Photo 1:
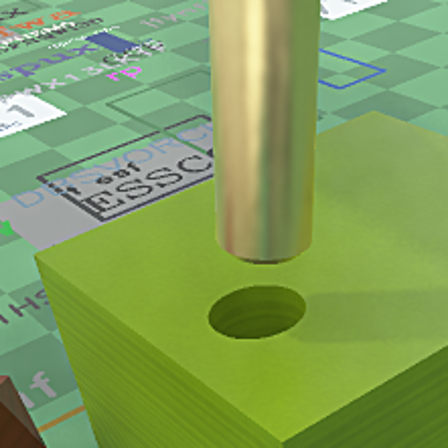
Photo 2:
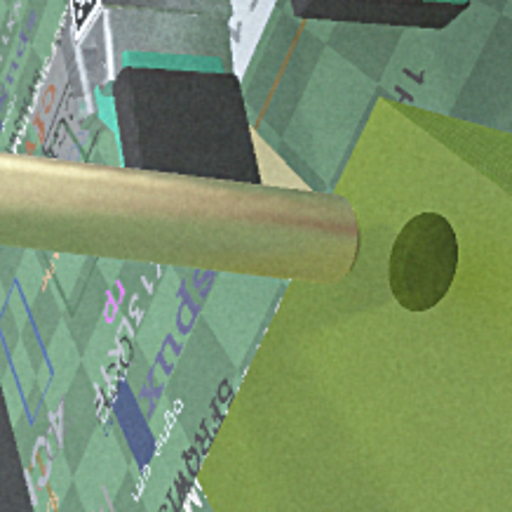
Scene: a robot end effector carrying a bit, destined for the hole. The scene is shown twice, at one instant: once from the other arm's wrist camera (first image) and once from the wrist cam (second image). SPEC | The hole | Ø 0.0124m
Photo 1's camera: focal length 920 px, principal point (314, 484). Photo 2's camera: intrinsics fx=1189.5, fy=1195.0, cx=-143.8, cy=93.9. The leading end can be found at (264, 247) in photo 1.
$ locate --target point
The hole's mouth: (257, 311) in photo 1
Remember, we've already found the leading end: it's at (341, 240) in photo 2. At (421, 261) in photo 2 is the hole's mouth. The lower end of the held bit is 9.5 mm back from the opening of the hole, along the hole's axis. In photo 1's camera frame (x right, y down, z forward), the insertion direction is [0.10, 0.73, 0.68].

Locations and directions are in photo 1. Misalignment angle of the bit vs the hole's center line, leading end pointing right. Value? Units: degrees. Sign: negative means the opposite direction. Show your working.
Leading end at (264, 247)
20 mm back along its center line: (264, 66)
If it were straight, that would be at (238, 71)
The difference has a component of 26.8 px right
At about 9.76 px/mm, that's 26.8 / 9.76 = 2.7 mm
Its back end leans asin(2.7 / 20) = 8° that way, so its leading end points left
So: -8
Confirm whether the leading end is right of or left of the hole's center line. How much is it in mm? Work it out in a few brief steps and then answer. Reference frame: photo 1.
Leading end at (264, 247), hole at (257, 311)
Gap along the axis ≈ 9.5 mm
Pushed straight in, it lands at (274, 316)
Its miss has a component of 16.5 px right
Scale that way ≈ 8.04 px/mm
Offset = 16.5 / 8.04 = 2.1 mm
So: right, 2.1 mm
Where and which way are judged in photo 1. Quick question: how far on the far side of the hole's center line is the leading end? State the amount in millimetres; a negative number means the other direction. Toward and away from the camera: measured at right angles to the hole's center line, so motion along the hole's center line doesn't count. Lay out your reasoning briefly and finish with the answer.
Photo 1: leading end at (264, 247), hole at (257, 311)
Photo 2: leading end at (341, 240), hole at (421, 261)
Let g be the gap along the axis, d the offset away from photo 1's camera, and s the offset to the right in photo 1
s ≈ 2.1 mm
In photo 1 it looks 7.1 mm out along the axis: 0.85 g + 0.53 d - 0.01 s = 7.1
In photo 2 it looks 9.2 mm out along the axis: 0.8 g - 0.36 d + 0.48 s = 9.2
Solving: g = 9.5 mm, d = -1.7 mm
So: -1.7
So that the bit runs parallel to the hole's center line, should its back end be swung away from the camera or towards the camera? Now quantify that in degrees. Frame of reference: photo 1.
towards, 2 degrees
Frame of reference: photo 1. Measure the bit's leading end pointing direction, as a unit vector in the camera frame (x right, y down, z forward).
[-0.04, 0.77, 0.64]
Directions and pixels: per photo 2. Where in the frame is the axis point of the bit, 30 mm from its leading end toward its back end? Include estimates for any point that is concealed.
(107, 211)
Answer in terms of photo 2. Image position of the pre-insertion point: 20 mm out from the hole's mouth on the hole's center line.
(277, 225)
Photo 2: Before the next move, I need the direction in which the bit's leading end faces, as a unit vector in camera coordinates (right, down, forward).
[0.99, 0.13, 0.10]
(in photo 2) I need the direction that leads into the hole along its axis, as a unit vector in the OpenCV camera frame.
[0.95, 0.24, 0.18]
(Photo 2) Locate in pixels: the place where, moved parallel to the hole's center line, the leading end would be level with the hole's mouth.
(408, 257)
